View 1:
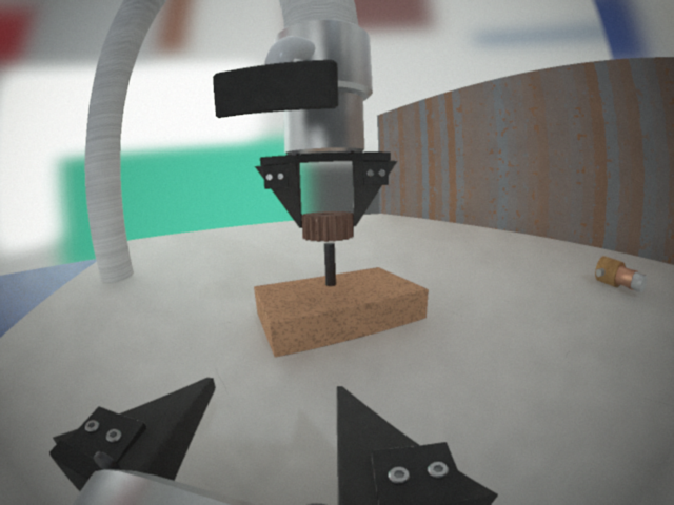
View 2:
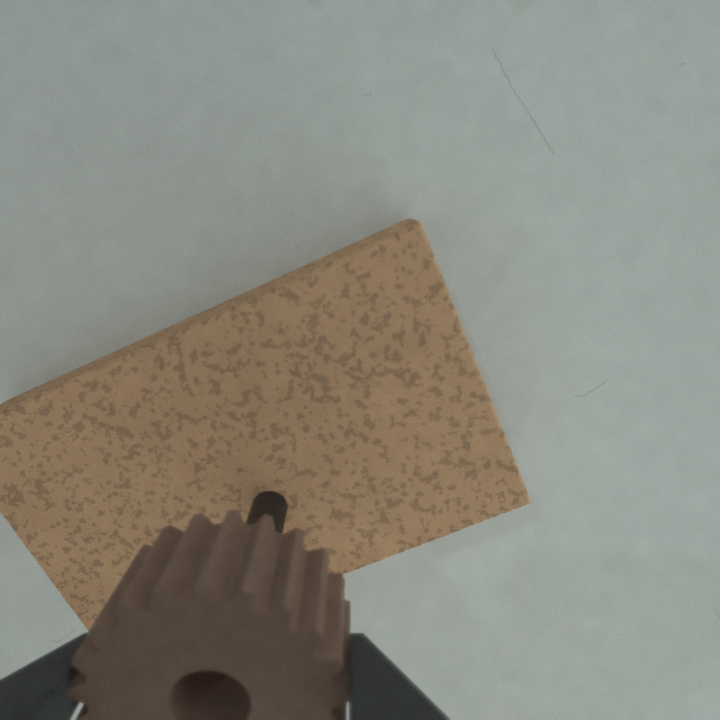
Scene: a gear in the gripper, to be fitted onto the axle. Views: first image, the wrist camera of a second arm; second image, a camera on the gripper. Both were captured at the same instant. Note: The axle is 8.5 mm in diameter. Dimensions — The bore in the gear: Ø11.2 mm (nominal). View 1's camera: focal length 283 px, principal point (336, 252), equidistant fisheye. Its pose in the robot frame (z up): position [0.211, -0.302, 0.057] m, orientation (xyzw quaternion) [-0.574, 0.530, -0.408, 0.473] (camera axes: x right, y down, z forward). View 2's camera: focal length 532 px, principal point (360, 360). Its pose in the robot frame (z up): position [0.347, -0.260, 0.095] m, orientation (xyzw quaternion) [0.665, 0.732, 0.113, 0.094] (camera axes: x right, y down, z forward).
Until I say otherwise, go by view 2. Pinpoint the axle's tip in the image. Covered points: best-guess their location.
(242, 608)
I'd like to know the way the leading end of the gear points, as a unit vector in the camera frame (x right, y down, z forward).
[-0.01, -0.28, 0.96]
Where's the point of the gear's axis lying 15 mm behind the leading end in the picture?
(214, 688)
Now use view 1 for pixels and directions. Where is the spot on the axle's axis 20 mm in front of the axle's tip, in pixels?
(328, 217)
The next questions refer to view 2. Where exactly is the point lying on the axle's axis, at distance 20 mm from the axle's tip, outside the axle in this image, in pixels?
(214, 711)
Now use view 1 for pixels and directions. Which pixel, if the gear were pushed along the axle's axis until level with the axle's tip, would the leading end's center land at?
(328, 244)
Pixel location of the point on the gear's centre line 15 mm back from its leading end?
(327, 216)
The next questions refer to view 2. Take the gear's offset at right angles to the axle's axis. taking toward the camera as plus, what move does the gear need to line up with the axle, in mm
-4.8 mm
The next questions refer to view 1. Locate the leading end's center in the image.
(328, 237)
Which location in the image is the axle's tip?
(329, 243)
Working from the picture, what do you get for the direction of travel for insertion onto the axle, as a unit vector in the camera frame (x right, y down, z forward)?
[0.03, 0.98, 0.22]
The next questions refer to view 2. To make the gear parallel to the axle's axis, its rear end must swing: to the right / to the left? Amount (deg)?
0°
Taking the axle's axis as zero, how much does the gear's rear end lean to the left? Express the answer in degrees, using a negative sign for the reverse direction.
0
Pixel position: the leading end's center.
(237, 609)
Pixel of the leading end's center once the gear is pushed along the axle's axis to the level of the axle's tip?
(243, 585)
